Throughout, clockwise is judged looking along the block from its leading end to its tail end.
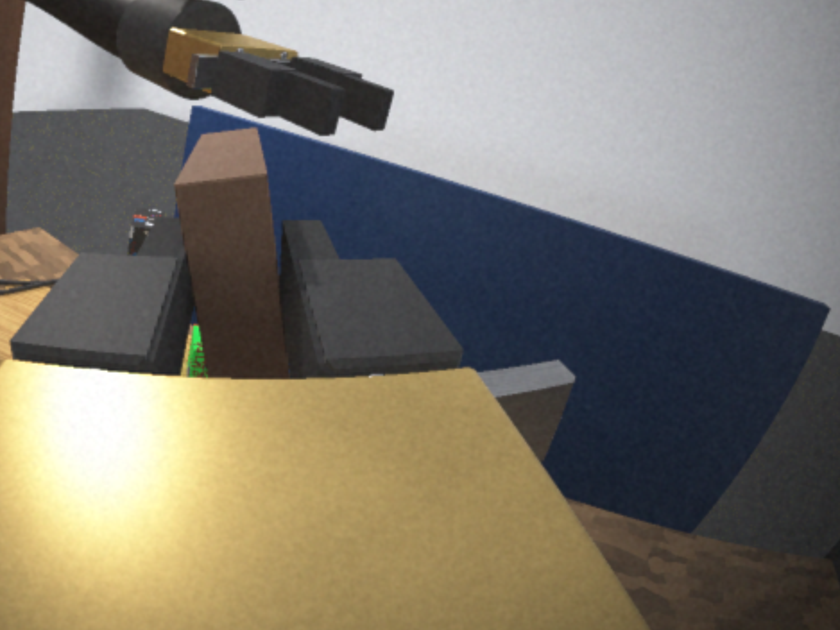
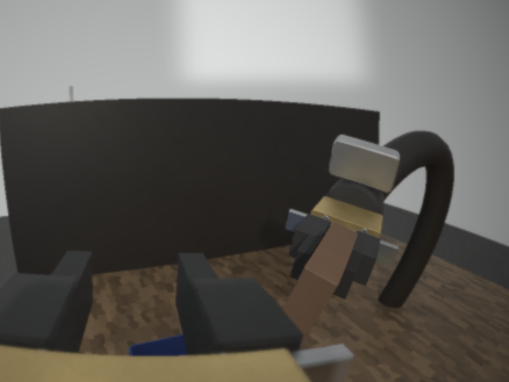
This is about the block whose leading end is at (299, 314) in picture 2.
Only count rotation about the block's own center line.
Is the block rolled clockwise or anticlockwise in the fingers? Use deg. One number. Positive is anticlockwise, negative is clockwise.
-8.3
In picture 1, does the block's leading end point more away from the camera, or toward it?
away
